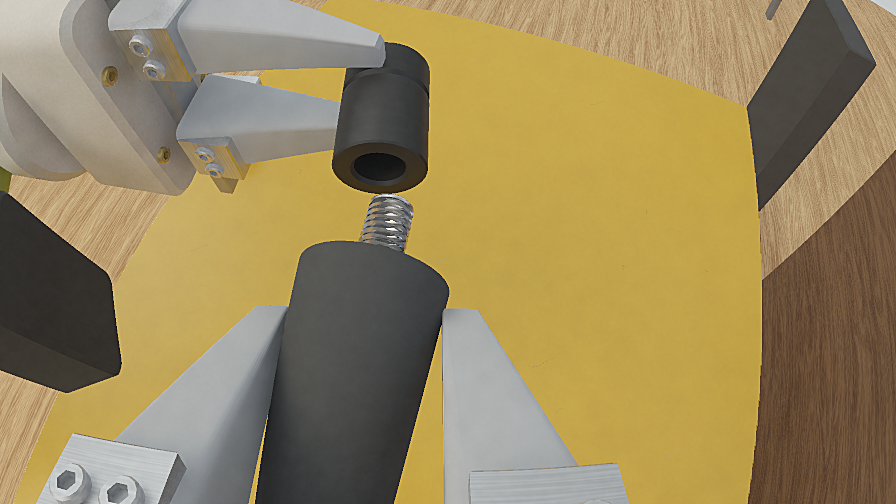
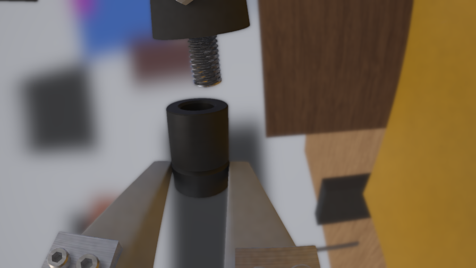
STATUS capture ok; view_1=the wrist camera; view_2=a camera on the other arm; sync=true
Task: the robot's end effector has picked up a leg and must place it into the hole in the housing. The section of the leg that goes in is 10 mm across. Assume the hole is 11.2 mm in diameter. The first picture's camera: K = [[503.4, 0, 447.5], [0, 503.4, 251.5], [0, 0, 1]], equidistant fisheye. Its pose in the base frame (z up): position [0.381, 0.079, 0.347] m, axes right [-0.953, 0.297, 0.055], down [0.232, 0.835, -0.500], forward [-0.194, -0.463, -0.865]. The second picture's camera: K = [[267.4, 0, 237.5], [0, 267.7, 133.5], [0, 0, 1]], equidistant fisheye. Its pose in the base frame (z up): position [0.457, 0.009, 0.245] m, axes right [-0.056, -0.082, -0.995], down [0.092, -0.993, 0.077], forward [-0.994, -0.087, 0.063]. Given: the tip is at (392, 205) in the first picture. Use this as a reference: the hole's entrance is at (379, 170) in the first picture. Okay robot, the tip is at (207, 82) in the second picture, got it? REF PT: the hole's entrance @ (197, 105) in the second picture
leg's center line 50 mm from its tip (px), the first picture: (336, 443)
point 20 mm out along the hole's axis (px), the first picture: (373, 255)
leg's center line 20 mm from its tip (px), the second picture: (200, 22)
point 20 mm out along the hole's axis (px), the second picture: (194, 43)
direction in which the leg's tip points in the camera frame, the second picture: [0.08, 0.85, 0.52]
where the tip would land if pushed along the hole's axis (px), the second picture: (208, 102)
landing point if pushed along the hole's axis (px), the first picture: (393, 178)

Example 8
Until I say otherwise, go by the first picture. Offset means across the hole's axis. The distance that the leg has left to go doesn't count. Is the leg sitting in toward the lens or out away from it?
out

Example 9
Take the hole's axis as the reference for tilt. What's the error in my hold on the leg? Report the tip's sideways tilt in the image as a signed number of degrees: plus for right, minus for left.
10°

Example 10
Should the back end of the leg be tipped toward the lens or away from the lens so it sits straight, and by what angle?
Away from the lens, 3°

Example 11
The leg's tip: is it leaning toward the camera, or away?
away

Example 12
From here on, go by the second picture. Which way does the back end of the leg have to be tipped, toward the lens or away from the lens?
Away from the lens
